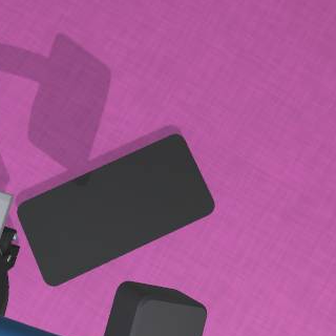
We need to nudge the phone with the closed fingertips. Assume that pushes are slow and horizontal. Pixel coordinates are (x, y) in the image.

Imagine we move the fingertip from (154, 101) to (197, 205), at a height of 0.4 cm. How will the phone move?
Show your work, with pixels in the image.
In the image, it goes mostly down.
The center of mass is at (116, 208).
The push's line passes right of the center of mass.
Pushing down, right of the center of mass, turns it clockwise.
Answer: It slides, and turns clockwise by about 40° (seen from above).
